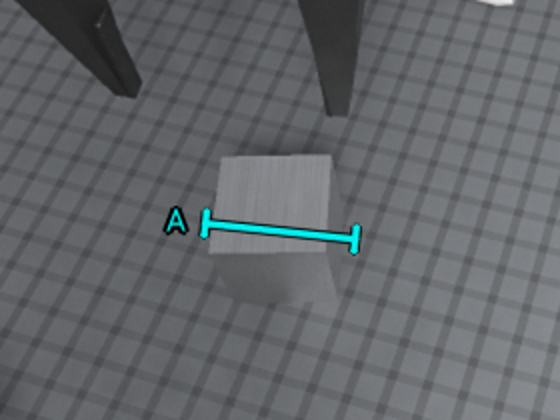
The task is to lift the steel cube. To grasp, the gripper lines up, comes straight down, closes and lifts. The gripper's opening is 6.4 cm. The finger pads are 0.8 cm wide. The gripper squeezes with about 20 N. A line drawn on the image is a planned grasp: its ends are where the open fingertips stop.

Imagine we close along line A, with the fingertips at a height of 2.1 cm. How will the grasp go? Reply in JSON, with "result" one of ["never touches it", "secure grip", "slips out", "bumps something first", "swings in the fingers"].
{"result": "secure grip"}
